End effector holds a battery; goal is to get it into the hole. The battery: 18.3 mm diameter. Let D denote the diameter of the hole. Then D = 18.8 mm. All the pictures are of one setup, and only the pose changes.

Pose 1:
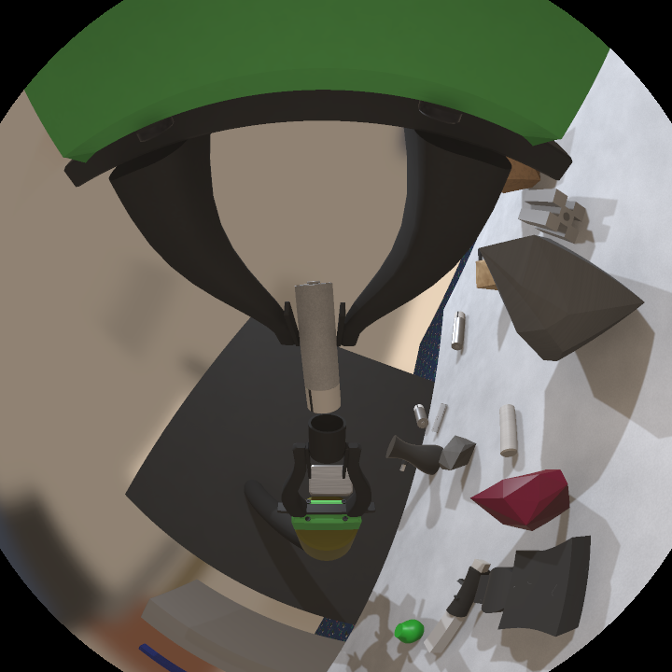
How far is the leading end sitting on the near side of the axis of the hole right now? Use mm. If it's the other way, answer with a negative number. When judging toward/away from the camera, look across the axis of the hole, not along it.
0.9
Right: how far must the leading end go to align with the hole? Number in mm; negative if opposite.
1.7
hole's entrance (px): [327, 422]
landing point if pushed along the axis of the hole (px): [324, 423]
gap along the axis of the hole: 11.8 mm

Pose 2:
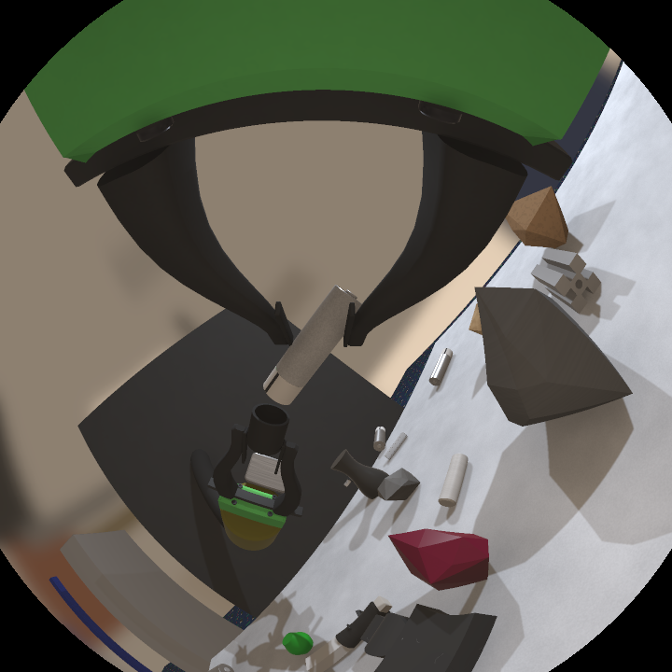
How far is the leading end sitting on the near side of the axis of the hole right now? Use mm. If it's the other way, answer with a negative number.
-1.8
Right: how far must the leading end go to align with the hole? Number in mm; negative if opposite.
-0.4
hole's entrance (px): [271, 414]
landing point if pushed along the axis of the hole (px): [272, 412]
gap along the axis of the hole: 13.1 mm

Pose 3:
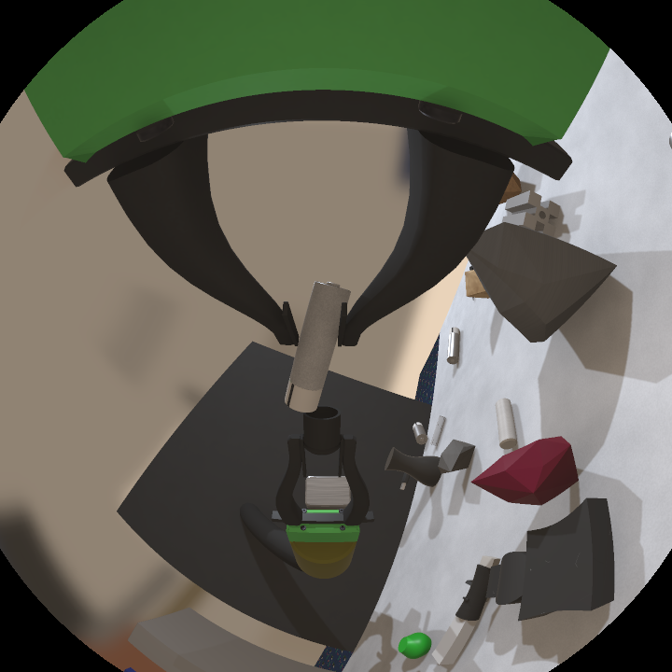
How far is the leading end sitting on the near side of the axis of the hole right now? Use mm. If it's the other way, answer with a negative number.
6.0
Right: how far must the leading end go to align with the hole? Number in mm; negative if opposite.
11.9
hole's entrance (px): [321, 412]
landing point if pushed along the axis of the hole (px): [301, 416]
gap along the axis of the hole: 7.4 mm

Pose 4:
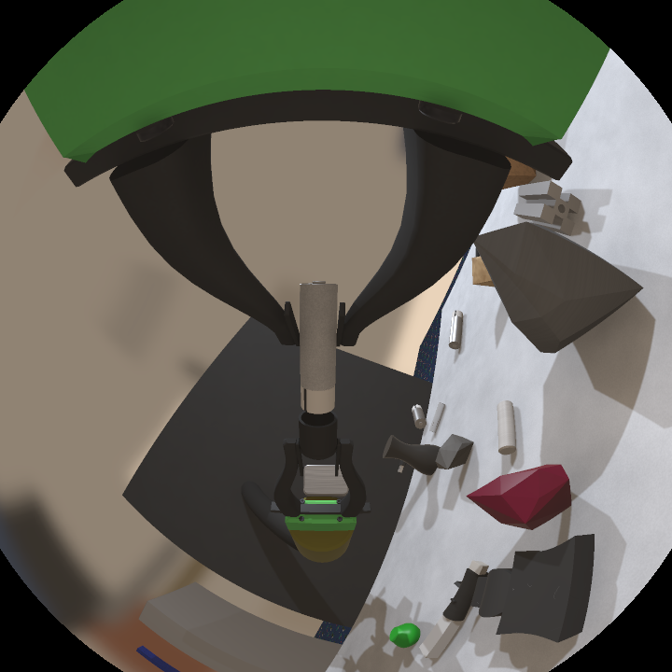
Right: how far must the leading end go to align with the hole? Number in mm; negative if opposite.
-0.1
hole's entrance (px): [317, 417]
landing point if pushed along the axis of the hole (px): [318, 417]
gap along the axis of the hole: 7.1 mm

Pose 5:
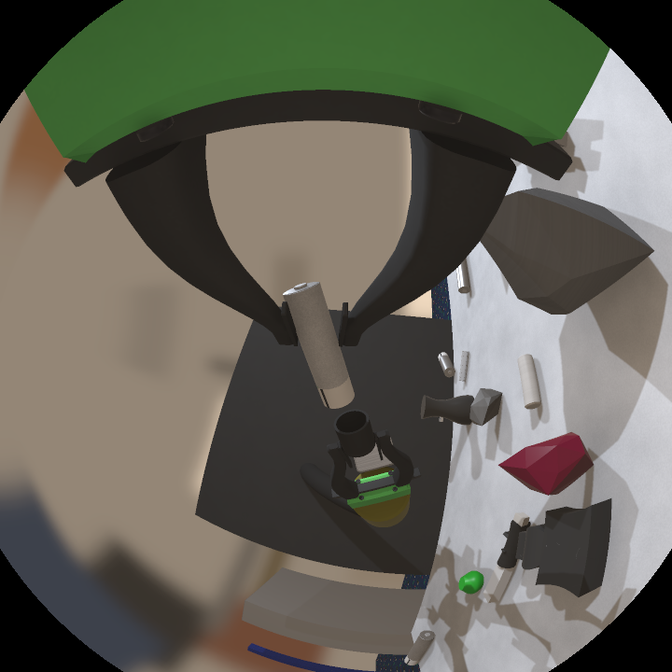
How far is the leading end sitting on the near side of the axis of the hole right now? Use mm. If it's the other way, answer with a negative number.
-1.3
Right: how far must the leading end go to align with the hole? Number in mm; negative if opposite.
2.4
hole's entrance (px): [351, 421]
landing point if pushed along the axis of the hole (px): [346, 421]
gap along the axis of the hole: 18.1 mm

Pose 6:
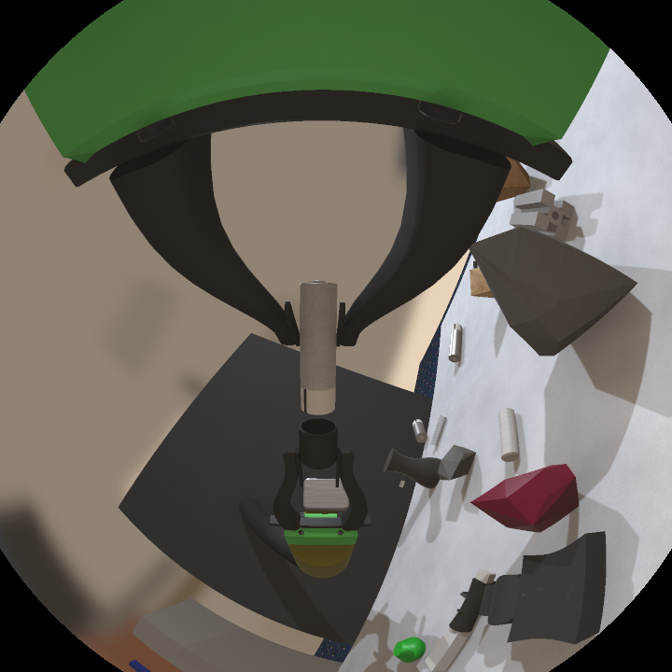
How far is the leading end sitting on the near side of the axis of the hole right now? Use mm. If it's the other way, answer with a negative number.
0.0
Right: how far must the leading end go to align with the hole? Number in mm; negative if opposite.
0.0
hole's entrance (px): [318, 425]
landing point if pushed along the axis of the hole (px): [318, 425]
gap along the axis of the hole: 11.1 mm

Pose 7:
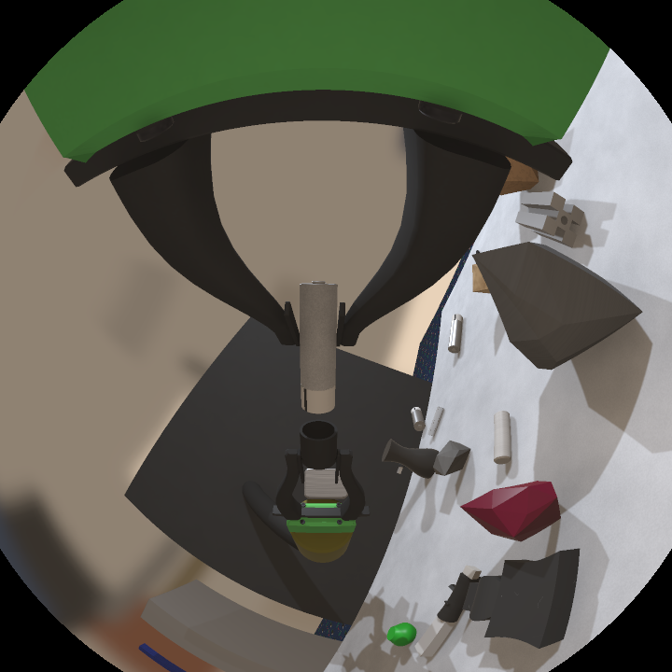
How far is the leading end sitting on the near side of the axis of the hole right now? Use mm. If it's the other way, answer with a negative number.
0.0
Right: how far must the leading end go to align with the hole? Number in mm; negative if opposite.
0.0
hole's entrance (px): [318, 429]
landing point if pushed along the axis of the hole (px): [318, 429]
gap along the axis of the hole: 16.0 mm

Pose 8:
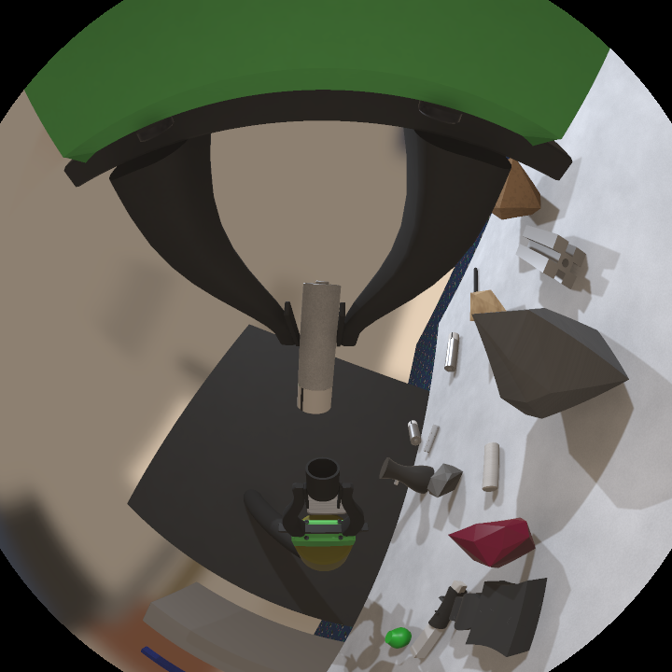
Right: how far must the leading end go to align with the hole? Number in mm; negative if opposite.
4.5
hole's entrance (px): [322, 467]
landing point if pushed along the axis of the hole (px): [315, 467]
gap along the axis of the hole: 46.4 mm
